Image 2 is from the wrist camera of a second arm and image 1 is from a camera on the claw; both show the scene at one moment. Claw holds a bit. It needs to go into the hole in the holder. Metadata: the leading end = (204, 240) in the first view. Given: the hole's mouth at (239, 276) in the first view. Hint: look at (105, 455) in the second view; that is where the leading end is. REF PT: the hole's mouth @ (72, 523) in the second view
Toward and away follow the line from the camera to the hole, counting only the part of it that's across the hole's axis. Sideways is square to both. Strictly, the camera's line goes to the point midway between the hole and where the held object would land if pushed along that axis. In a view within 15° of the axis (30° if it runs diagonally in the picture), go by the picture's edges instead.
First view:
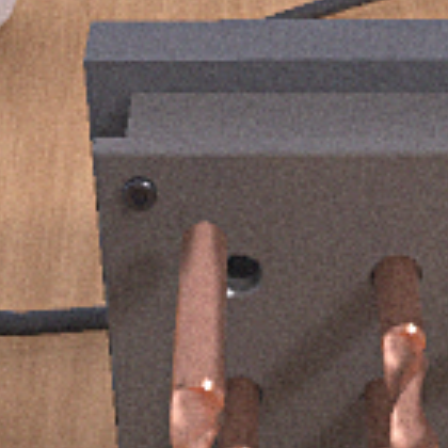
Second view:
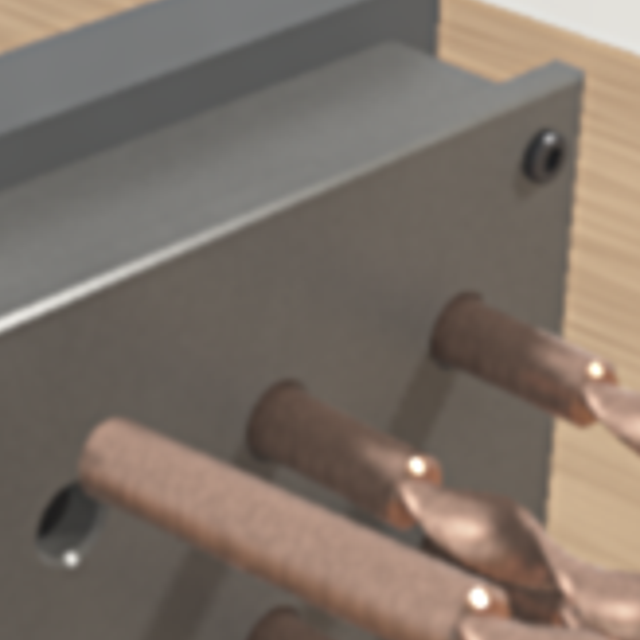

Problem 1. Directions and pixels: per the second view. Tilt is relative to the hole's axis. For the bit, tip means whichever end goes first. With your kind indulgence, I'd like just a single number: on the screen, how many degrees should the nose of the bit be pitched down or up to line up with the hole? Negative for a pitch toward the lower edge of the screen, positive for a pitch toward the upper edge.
+3°

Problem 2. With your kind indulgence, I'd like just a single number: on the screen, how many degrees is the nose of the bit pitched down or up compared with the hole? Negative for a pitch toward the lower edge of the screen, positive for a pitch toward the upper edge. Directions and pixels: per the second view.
-3°

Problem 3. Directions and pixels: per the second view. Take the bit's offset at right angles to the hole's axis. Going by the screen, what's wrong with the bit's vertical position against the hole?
It's high

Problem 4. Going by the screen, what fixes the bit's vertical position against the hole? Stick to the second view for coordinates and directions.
Bring it lower

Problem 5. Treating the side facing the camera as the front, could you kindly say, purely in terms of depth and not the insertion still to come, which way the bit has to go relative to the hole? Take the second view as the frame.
Toward the back

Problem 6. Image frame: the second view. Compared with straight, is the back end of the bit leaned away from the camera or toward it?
Toward the camera

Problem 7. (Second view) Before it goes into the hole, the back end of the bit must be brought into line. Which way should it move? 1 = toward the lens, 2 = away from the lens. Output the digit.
2
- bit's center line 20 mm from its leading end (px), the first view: (200, 336)
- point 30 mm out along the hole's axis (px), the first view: (235, 431)
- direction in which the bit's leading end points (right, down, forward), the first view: [0.03, -0.69, 0.73]
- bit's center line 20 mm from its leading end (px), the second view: (331, 562)
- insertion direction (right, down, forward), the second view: [-0.73, -0.36, 0.58]
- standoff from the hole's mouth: 8 mm
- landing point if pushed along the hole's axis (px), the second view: (24, 409)
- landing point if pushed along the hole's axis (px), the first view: (206, 203)
